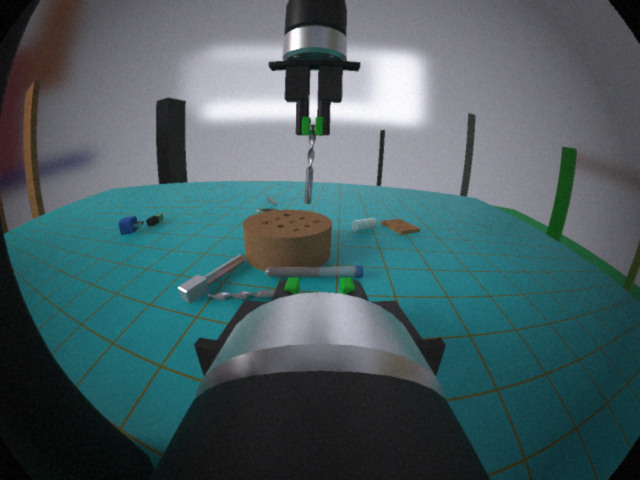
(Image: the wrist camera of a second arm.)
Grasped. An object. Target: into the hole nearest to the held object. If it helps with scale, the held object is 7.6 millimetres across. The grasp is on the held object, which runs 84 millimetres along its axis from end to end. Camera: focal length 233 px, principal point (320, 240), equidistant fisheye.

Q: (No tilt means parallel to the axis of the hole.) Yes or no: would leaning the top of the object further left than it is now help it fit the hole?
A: yes
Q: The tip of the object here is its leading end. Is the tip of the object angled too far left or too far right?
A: Too far left
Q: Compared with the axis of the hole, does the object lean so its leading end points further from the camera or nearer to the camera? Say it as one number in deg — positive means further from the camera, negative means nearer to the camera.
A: -2
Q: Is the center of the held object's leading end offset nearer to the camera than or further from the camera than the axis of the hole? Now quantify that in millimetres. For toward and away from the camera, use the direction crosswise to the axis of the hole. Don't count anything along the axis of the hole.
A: Hard to tell from this view: probably between 5.0 mm nearer and 10.0 mm further. A closer look or another angle would help.
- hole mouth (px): (308, 225)
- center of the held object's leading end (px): (307, 203)
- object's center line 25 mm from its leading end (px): (309, 180)
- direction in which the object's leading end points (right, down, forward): [-0.08, 0.93, 0.35]
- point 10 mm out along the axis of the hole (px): (308, 217)
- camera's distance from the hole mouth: 26.0 cm
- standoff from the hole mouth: 26.2 mm
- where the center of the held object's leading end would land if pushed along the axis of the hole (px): (307, 226)
